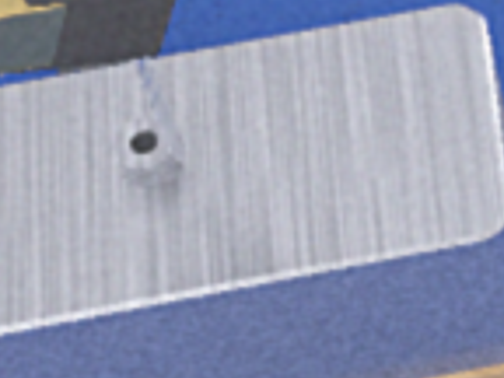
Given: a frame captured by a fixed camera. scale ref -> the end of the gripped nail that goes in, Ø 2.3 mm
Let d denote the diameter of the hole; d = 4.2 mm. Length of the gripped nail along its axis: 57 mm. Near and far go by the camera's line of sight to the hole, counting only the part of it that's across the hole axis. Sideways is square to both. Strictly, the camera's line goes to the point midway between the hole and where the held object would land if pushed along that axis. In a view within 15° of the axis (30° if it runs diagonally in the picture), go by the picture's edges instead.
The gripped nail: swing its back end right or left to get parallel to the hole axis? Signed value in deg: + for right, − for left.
-0.3

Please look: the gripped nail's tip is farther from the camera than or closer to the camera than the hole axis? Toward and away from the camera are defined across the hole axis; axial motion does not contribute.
Closer

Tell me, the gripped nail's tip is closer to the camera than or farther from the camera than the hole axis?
Closer

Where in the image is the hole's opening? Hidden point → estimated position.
(144, 142)

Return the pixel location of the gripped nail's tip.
(183, 163)

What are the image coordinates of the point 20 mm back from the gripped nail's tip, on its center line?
(151, 84)

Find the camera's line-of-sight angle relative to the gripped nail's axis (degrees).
36.4 degrees

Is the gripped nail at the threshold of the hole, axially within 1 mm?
Yes

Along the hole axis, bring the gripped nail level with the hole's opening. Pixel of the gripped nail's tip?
(184, 165)
